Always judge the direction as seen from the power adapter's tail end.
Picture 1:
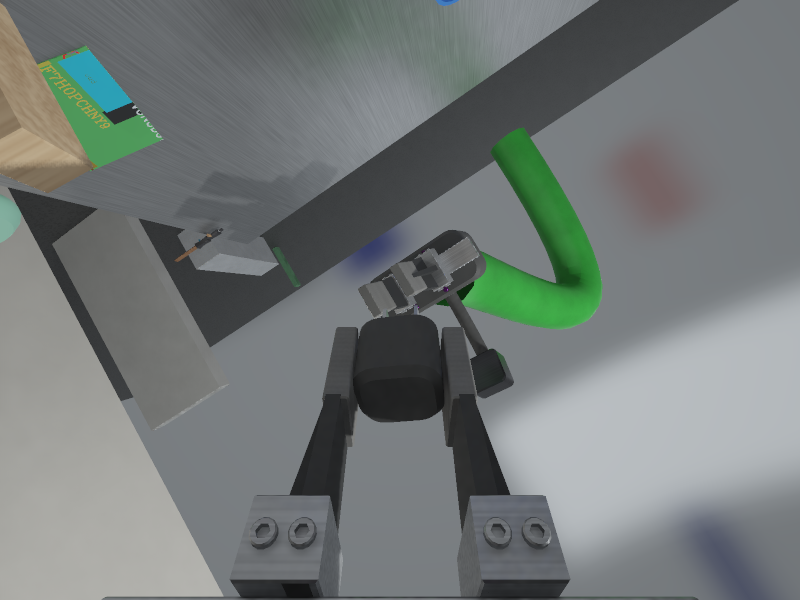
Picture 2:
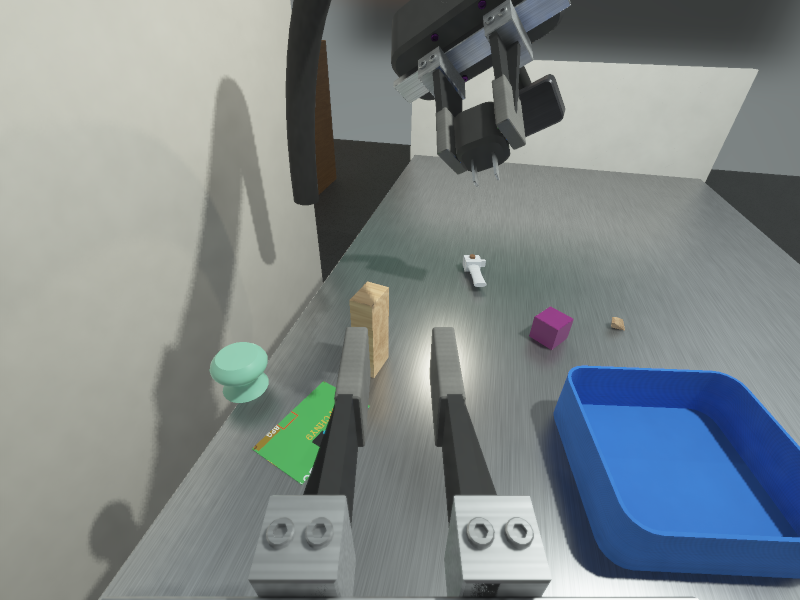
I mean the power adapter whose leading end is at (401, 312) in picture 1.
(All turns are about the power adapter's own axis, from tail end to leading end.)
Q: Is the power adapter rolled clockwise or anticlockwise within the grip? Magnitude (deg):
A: 9 degrees anticlockwise
